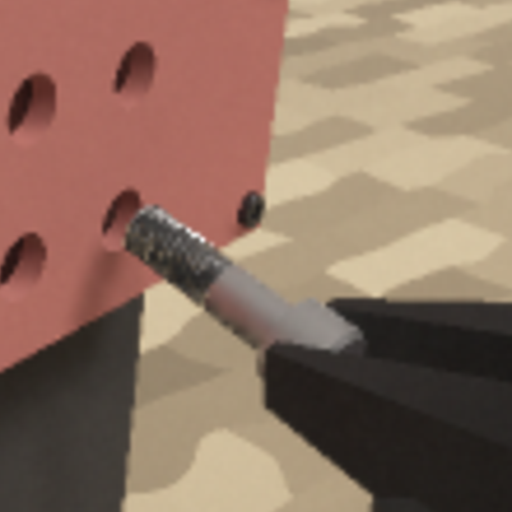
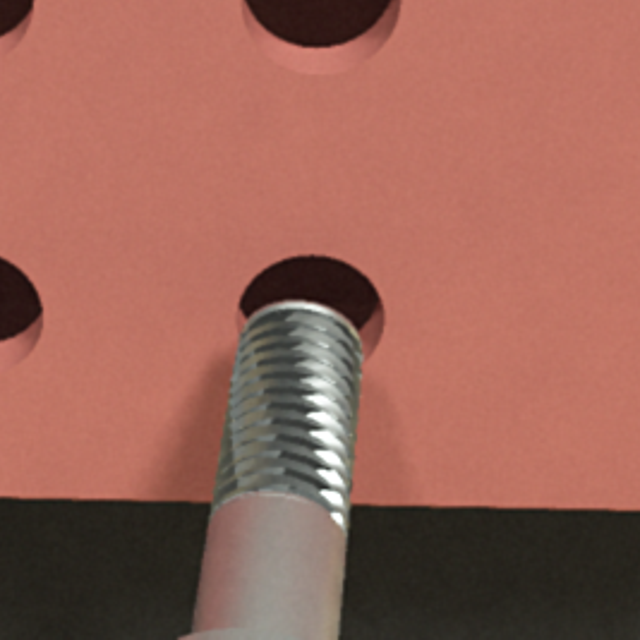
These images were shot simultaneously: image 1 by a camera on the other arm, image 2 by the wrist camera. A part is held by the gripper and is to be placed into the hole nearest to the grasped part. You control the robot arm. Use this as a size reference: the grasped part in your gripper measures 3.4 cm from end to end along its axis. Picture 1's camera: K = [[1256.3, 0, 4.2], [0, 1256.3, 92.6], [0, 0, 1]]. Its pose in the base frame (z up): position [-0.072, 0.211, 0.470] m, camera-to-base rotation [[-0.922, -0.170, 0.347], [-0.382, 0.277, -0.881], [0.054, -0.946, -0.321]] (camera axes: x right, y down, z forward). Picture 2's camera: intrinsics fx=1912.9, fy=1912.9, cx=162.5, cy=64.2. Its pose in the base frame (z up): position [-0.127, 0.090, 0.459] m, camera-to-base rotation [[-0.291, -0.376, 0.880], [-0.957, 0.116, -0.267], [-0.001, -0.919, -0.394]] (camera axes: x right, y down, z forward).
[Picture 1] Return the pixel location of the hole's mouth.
(122, 220)

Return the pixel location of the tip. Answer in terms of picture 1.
(141, 226)

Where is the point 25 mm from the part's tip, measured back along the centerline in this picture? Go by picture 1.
(278, 330)

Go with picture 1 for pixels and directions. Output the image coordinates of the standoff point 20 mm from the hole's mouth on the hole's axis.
(242, 267)

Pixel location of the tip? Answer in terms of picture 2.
(300, 344)

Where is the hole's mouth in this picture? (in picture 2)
(310, 319)

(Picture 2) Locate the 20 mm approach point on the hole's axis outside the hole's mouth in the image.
(323, 508)

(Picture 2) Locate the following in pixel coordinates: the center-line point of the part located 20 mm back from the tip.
(268, 602)

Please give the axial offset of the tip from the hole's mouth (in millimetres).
4 mm

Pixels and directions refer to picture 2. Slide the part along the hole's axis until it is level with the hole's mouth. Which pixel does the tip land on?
(299, 312)

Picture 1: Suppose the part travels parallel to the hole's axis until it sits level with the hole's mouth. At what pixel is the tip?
(119, 218)

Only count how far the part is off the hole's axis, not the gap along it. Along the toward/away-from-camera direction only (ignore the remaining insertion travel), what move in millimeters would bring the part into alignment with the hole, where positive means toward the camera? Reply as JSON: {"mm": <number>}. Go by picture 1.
{"mm": -1}

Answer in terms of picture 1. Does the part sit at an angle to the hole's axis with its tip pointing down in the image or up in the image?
up

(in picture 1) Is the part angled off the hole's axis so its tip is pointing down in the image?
no

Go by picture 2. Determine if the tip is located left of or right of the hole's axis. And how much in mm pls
left, 1 mm

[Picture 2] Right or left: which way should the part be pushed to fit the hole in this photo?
It should be pushed to the right.
